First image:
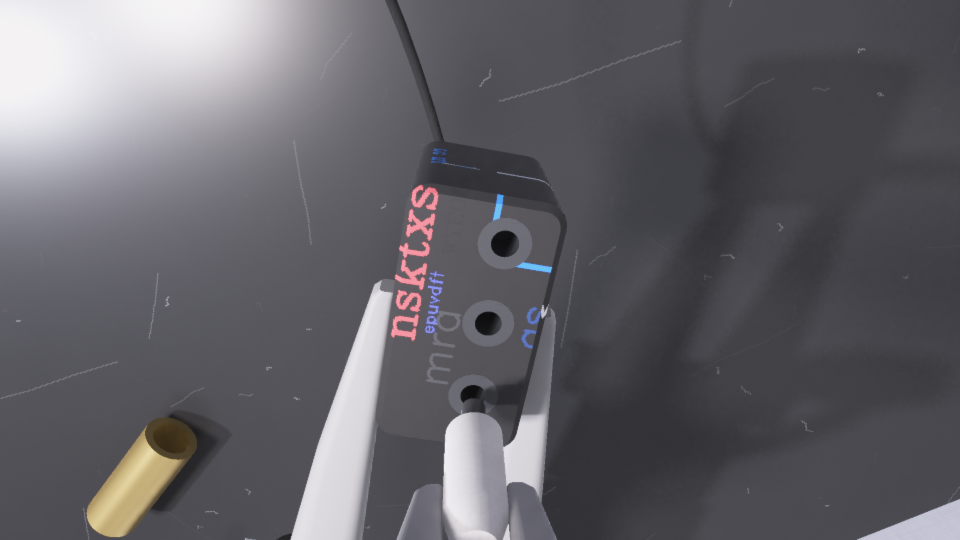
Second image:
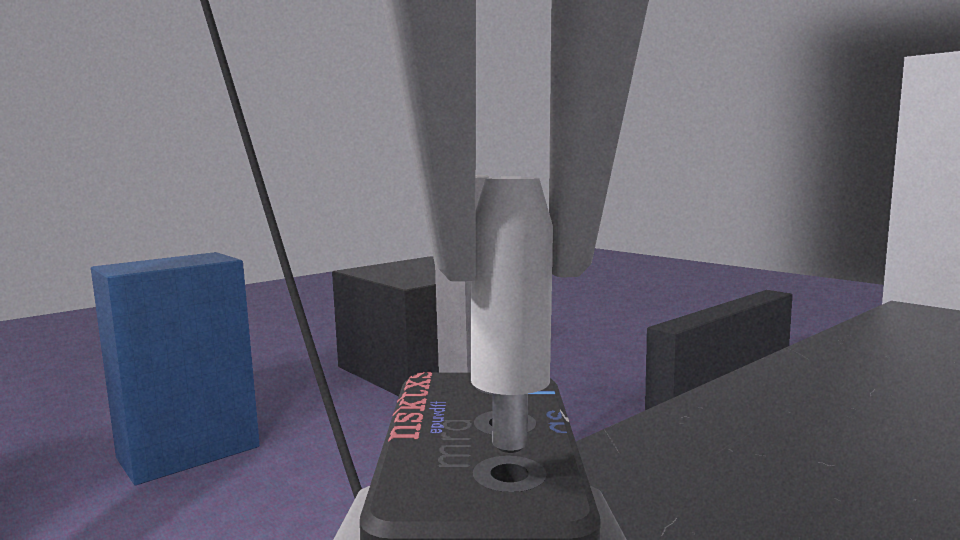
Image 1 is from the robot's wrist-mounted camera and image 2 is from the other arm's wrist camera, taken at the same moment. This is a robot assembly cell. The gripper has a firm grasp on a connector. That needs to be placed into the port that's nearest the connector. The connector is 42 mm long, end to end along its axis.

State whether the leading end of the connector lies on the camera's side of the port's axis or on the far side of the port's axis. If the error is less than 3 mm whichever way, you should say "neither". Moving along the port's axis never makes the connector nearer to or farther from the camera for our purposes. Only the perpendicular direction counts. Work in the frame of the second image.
neither
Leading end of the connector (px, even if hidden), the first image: [473, 406]
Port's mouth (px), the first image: [473, 395]
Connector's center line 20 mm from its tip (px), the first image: [474, 464]
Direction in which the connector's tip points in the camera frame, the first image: [-0.02, -0.38, 0.93]
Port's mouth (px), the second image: [509, 473]
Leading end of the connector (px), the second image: [509, 447]
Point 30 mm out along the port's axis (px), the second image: [511, 286]
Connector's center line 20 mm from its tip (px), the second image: [510, 323]
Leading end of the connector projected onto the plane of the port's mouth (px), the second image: [509, 473]
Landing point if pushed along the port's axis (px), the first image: [473, 395]
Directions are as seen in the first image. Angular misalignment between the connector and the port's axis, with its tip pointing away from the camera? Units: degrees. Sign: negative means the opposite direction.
0
